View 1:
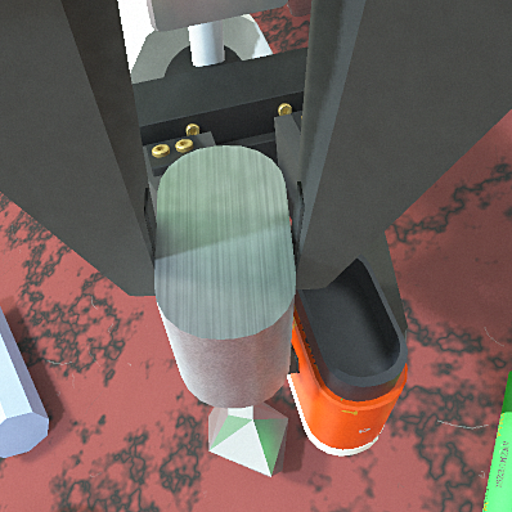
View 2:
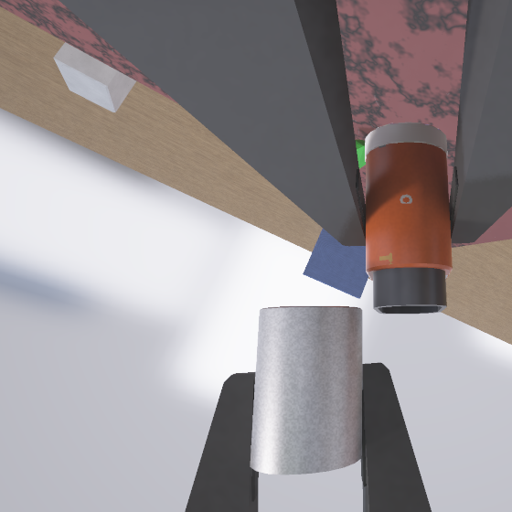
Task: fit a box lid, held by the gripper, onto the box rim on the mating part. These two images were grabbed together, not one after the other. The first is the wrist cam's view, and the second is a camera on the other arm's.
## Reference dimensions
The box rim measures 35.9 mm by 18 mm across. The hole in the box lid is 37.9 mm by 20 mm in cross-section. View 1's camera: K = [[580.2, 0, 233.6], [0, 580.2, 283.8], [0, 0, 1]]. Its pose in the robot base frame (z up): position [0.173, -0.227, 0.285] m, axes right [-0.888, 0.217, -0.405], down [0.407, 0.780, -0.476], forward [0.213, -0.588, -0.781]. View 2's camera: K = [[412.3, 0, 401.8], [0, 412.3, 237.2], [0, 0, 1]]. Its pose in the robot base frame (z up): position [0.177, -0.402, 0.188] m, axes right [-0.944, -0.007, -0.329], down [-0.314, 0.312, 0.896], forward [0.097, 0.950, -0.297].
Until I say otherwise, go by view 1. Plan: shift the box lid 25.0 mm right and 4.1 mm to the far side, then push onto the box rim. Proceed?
No. Turn the box lid 12 deg counterclockwise, as seen from its back end. Then make that move, and guide it straight on.
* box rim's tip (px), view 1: [348, 310]
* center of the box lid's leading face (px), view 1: [232, 318]
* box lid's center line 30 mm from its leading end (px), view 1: [223, 237]
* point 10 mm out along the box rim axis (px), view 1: [353, 286]
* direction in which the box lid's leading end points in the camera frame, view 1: [0.05, 0.52, 0.85]
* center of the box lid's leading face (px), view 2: [312, 311]
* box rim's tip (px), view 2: [410, 310]
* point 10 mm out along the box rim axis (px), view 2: [411, 349]
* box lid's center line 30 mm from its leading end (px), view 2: [309, 439]
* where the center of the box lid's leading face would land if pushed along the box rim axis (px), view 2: [312, 311]
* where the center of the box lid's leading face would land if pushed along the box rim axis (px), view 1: [232, 318]
